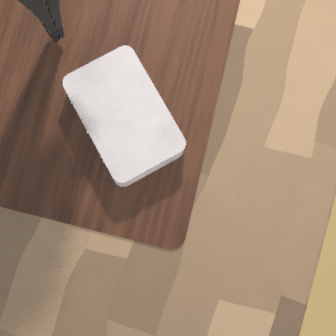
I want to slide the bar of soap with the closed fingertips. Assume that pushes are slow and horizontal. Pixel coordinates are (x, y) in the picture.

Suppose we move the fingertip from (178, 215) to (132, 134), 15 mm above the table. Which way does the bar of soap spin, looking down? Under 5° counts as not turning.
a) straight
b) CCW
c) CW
a
